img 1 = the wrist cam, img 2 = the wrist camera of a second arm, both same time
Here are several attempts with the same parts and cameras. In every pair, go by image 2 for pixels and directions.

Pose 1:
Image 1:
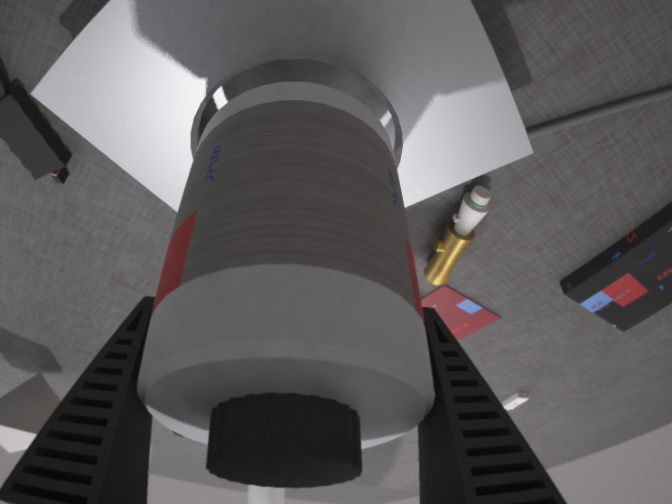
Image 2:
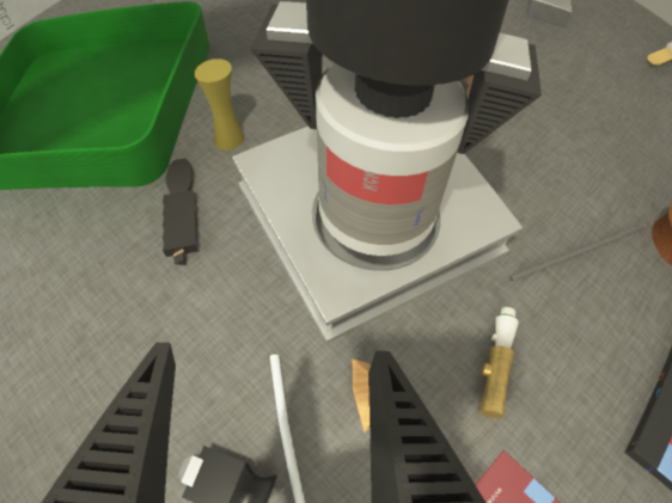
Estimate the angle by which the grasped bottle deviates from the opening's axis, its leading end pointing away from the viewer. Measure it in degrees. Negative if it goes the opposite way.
0
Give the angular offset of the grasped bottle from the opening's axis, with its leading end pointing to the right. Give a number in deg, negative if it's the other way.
0
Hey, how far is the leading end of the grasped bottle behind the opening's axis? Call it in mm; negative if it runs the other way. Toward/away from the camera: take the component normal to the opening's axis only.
0.0
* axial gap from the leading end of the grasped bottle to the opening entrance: 7.0 mm

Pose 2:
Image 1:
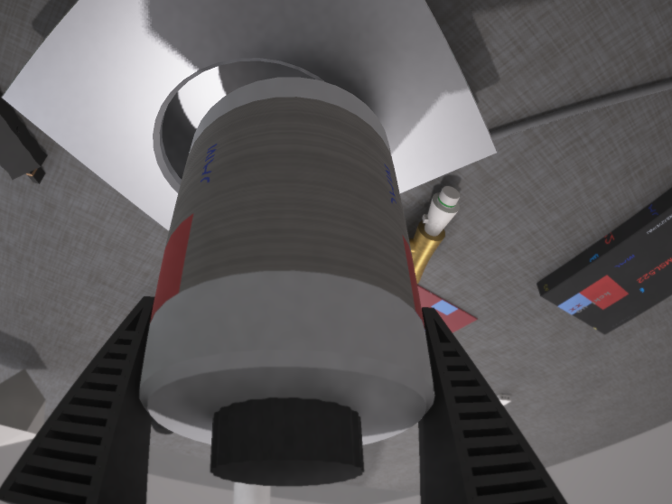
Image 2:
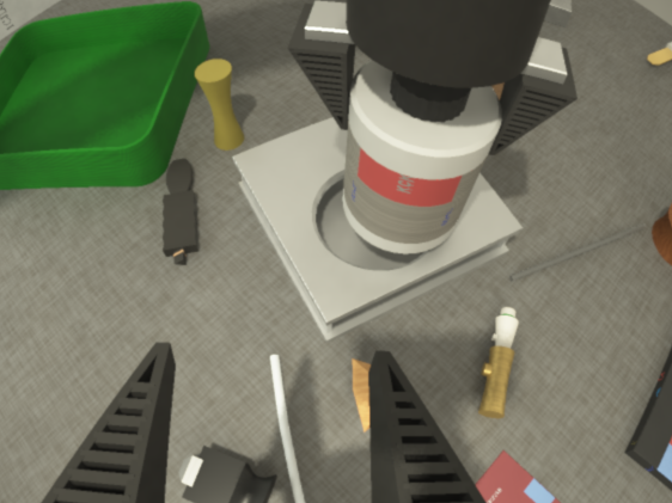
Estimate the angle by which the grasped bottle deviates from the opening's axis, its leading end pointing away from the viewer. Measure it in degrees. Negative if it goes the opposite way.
2
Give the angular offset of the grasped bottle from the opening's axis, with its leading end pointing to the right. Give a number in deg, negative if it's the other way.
-1
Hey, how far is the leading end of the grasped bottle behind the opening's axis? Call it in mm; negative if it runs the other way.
4.2
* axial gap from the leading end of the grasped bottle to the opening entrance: 7.9 mm

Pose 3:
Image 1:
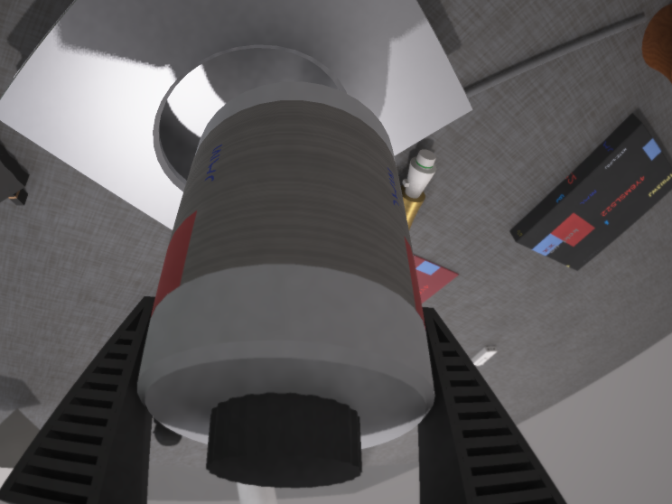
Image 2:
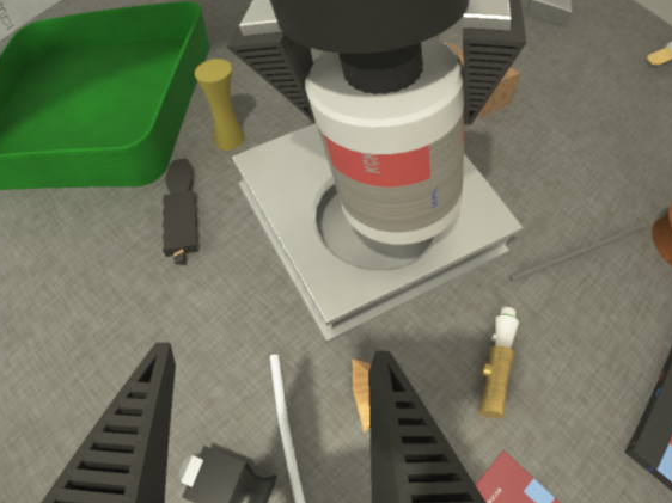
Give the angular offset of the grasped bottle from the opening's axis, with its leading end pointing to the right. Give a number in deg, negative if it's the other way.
11
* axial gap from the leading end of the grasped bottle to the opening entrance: 19.6 mm

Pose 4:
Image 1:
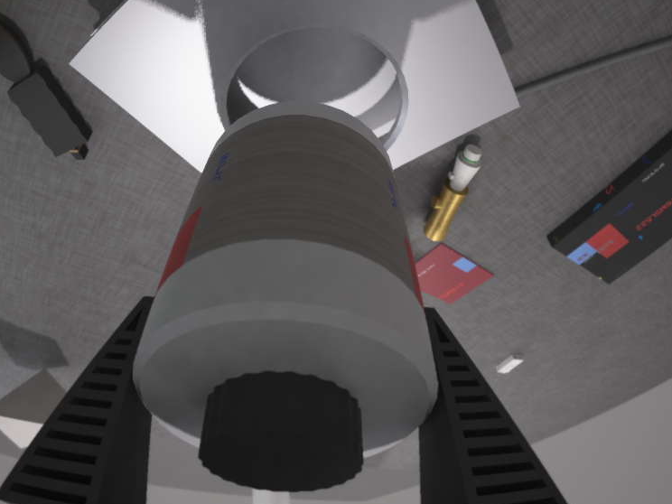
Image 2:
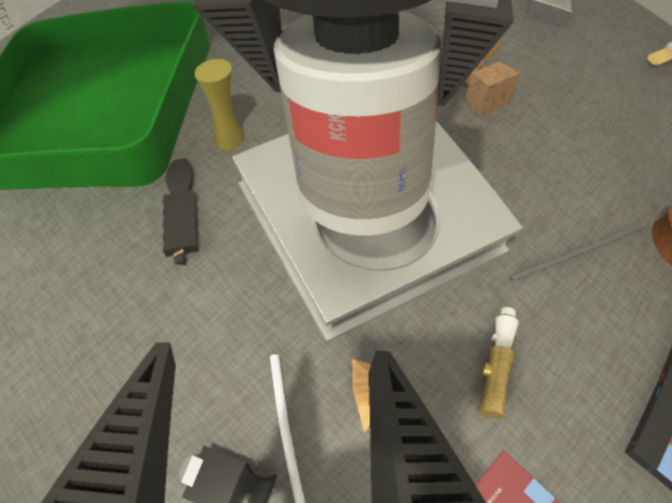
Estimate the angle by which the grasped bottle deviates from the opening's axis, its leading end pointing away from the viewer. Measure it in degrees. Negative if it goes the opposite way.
-9
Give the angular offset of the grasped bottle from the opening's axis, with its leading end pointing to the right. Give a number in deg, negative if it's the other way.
6
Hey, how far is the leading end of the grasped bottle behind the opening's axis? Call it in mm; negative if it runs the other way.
-9.4
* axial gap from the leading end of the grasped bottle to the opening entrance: 33.7 mm

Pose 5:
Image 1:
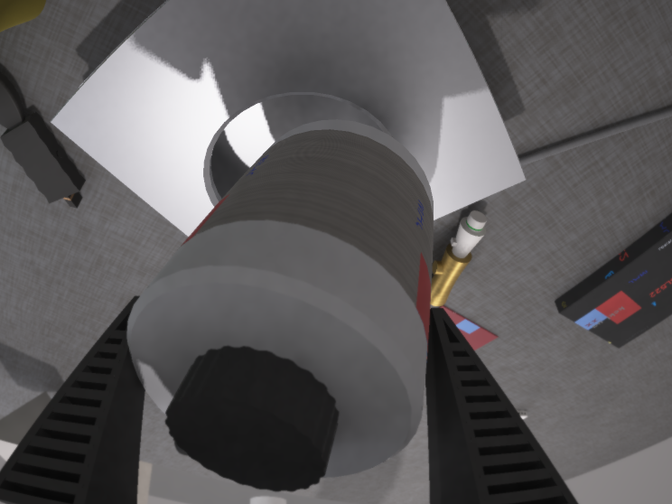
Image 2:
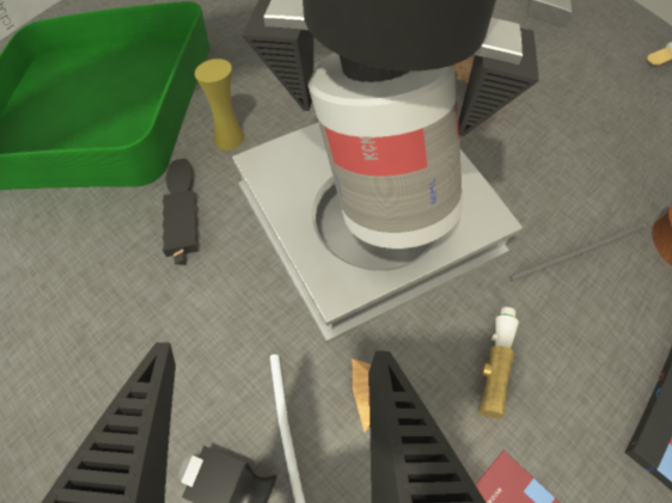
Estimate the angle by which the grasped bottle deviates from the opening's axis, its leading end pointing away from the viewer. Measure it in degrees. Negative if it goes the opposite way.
-12
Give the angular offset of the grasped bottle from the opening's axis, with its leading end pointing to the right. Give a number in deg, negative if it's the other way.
15
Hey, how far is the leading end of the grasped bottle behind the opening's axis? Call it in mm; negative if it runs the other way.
-1.1
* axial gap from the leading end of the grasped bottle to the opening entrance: 11.6 mm
